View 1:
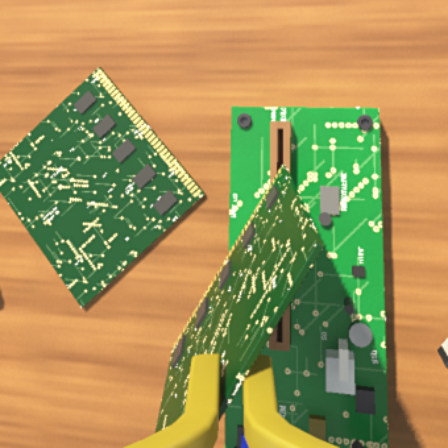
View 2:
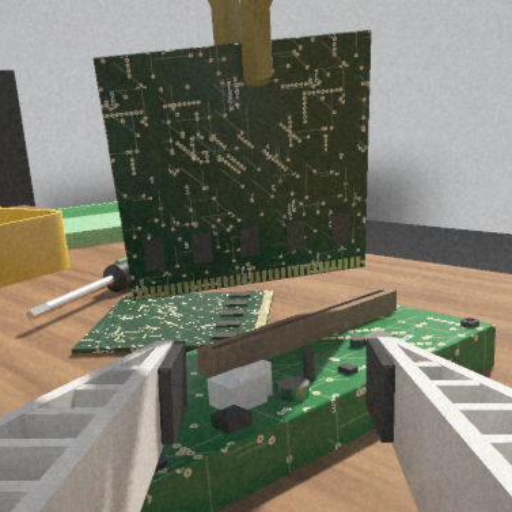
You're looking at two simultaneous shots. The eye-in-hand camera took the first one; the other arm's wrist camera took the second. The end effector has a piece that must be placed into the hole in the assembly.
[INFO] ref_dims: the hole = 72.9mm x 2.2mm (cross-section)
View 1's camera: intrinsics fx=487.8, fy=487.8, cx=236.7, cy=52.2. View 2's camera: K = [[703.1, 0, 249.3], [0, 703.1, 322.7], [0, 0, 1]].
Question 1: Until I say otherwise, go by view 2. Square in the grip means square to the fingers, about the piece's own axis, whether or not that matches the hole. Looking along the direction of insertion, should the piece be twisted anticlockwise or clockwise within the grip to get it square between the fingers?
anticlockwise
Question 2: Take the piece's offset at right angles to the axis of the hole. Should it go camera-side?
Yes.
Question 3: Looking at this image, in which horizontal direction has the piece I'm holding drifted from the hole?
To the left.
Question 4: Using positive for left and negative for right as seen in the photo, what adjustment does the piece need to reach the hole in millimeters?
-16.1 mm
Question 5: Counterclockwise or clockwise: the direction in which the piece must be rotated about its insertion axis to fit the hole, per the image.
counterclockwise
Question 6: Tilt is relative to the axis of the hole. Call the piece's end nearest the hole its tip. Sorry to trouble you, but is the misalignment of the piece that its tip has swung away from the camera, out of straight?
Yes
